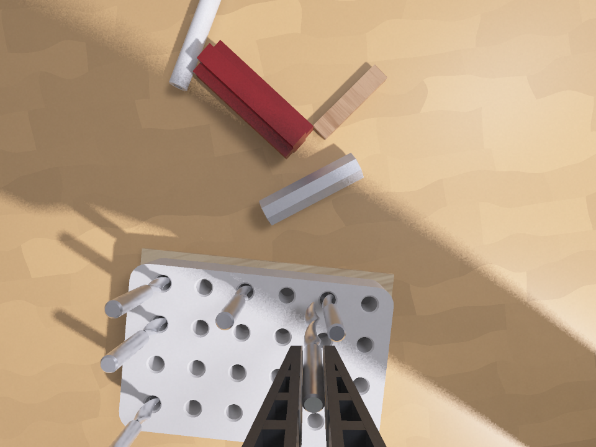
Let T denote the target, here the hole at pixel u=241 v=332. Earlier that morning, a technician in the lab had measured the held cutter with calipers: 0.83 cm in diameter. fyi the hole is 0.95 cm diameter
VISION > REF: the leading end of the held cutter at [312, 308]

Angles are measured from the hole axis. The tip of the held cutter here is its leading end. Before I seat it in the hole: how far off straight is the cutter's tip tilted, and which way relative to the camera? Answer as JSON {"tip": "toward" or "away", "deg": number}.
{"tip": "toward", "deg": 11}
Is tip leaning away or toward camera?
toward
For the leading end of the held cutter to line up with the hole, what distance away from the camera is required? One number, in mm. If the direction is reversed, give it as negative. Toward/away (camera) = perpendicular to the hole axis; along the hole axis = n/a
+27.5
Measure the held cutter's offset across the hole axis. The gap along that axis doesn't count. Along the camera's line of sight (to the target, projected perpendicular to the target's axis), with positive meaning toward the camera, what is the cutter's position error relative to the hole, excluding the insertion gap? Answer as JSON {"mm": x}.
{"mm": 27.5}
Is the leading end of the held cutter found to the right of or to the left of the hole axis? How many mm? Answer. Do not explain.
Right, 36.9 mm
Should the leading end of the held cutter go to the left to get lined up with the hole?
Yes
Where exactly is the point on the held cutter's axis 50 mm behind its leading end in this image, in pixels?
[312, 364]
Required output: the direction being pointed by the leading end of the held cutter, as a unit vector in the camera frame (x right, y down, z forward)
[0.03, -0.24, 0.97]
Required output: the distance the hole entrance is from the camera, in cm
22.1 cm
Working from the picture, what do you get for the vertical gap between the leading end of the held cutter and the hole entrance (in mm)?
11.4 mm
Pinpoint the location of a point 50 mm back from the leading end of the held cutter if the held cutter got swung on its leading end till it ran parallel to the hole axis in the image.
[315, 342]
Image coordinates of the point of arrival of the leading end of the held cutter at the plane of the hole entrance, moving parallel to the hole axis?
[311, 302]
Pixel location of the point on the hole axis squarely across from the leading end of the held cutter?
[237, 339]
